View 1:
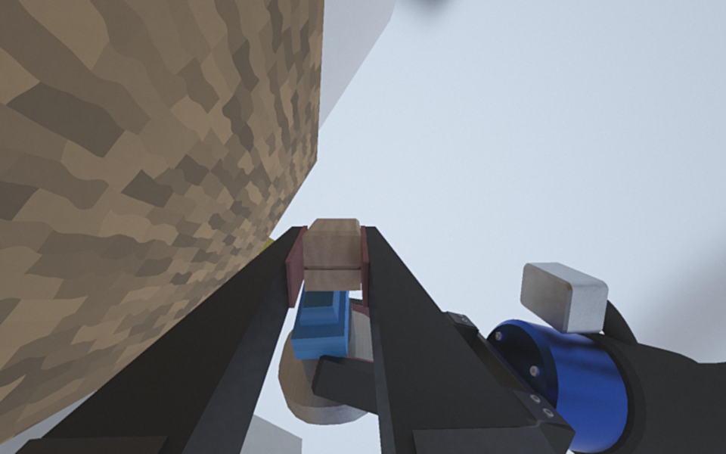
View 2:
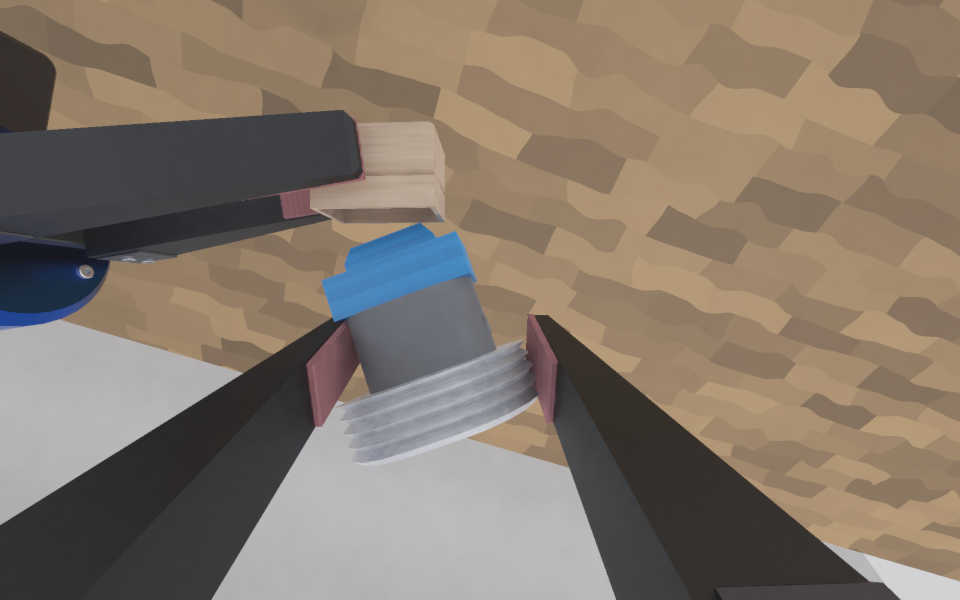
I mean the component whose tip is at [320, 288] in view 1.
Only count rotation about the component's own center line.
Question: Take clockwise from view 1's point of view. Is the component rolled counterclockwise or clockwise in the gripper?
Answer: Clockwise
